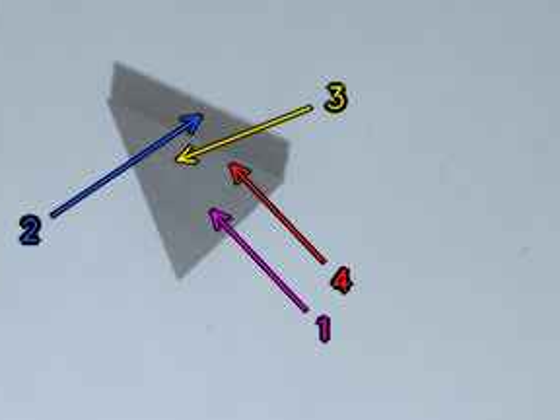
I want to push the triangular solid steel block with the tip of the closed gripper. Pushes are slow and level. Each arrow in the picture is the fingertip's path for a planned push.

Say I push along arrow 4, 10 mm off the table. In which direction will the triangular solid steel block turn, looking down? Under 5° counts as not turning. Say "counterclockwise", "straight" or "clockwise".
counterclockwise
